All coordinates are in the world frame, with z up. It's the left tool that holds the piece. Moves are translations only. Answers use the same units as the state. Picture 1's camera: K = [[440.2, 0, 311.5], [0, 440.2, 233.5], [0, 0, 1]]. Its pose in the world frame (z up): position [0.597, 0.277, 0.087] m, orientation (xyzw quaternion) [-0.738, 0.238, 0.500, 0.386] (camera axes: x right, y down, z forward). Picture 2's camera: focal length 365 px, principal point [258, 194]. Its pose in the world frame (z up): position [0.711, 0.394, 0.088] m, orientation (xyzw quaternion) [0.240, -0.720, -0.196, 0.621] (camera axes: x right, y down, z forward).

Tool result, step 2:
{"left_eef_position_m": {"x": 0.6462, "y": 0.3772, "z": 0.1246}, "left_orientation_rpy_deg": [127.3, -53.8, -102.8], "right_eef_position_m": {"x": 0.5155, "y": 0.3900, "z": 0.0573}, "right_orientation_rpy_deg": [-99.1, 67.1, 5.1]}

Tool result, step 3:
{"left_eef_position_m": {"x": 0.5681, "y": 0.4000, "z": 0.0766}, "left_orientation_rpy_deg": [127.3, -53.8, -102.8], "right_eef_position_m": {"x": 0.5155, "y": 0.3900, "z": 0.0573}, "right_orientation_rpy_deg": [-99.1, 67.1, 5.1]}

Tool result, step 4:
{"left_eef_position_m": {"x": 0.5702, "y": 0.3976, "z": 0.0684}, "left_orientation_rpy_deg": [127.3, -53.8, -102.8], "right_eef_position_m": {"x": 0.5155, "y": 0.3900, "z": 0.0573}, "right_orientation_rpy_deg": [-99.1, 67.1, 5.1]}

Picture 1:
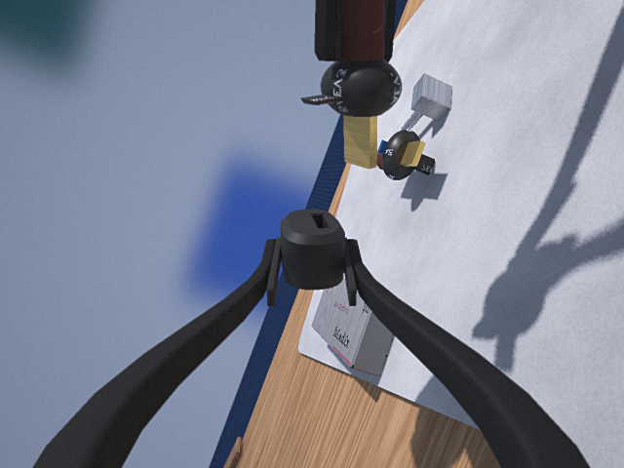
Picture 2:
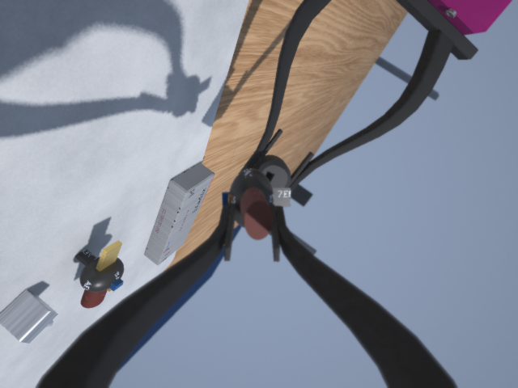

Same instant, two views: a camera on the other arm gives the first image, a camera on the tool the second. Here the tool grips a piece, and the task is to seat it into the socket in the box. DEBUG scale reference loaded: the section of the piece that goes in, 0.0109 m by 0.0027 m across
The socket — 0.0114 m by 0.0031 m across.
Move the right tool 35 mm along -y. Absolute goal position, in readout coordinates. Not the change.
{"x": 0.5155, "y": 0.3550, "z": 0.0573}

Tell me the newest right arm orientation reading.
[-99.1, 67.1, 5.1]

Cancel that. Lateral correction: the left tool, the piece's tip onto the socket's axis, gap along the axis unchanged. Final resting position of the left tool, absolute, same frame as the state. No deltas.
{"x": 0.5665, "y": 0.3946, "z": 0.0789}
